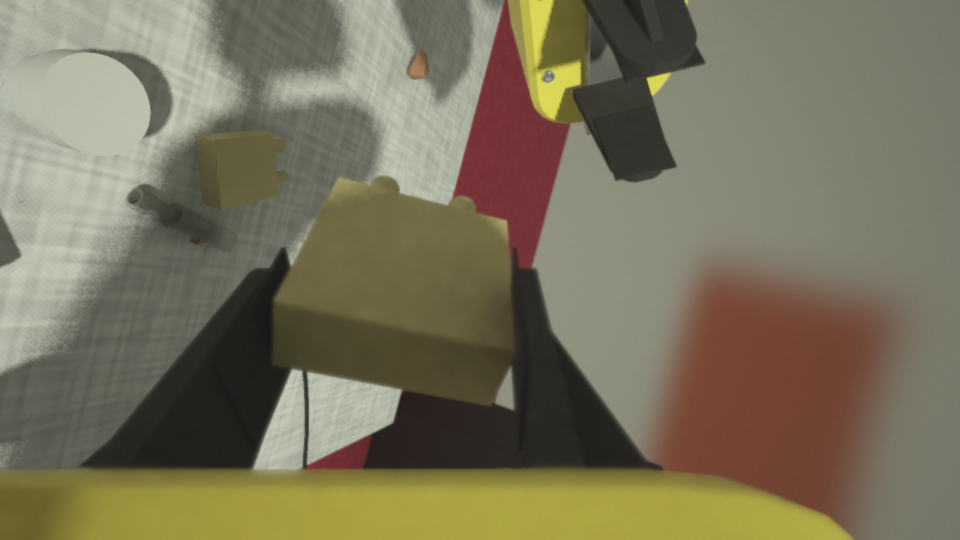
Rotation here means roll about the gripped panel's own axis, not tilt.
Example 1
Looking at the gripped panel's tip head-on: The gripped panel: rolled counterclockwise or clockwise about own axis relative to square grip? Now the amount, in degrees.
Counterclockwise, 16.6°
